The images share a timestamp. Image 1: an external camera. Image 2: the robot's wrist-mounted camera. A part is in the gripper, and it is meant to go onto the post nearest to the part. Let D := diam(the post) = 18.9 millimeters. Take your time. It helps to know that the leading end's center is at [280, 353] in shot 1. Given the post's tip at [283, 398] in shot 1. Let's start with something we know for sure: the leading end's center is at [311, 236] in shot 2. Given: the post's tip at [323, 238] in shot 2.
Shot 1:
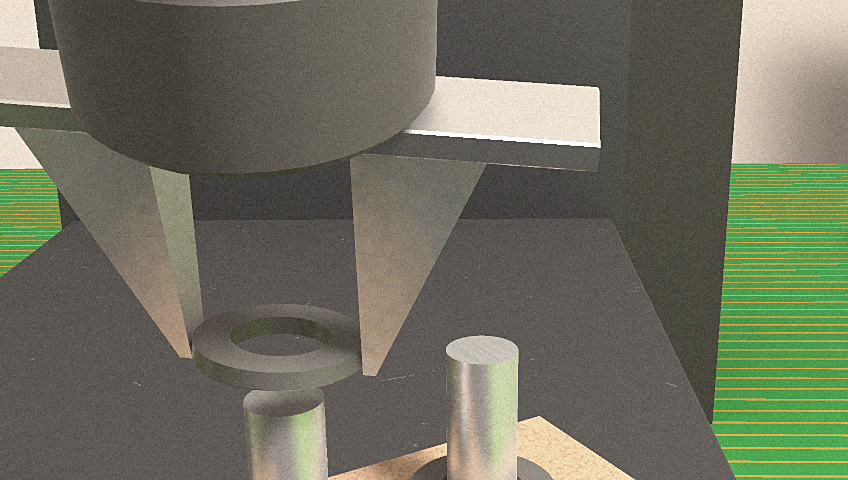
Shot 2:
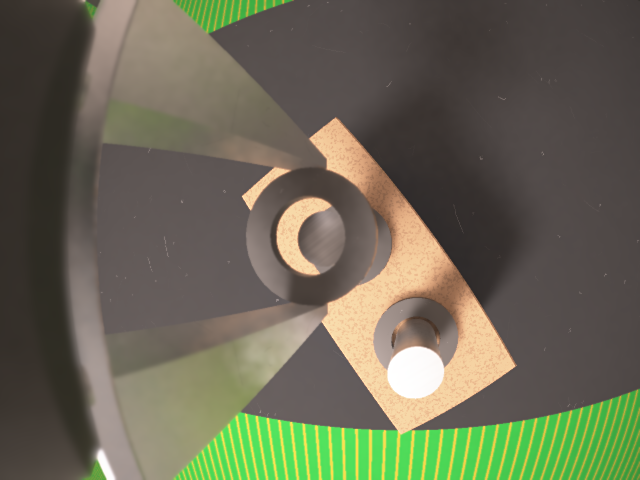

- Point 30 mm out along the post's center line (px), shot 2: [286, 231]
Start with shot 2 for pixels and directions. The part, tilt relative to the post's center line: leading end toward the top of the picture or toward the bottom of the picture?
Up
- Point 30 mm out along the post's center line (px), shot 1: [276, 277]
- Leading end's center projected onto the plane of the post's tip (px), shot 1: [283, 399]
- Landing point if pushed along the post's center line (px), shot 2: [322, 238]
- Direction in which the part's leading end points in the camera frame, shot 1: [-0.05, 0.95, 0.30]
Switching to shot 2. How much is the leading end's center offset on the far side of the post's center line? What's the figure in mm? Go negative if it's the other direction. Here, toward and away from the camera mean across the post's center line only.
0.3
